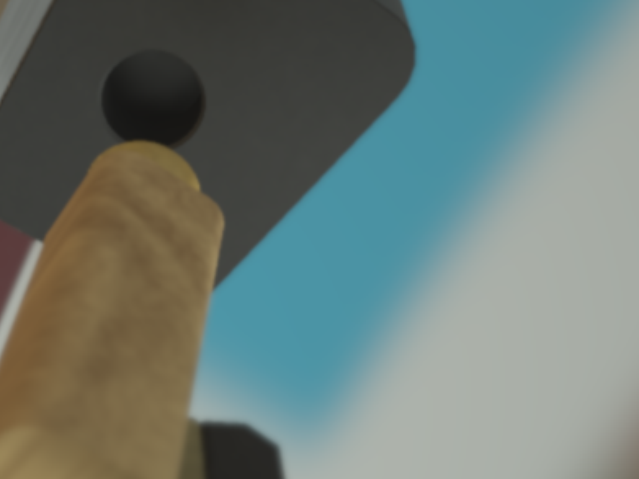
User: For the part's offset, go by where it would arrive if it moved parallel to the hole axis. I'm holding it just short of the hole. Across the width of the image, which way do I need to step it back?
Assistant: To the left.
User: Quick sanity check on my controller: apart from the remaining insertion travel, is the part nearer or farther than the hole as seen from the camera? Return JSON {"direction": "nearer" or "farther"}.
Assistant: {"direction": "nearer"}
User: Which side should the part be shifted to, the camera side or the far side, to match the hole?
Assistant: The far side, 1.2 mm.
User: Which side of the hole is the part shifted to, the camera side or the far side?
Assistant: The camera side, 1.2 mm.
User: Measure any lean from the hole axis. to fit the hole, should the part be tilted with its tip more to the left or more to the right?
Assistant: left
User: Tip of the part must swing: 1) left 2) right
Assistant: 1
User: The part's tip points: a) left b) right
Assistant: b
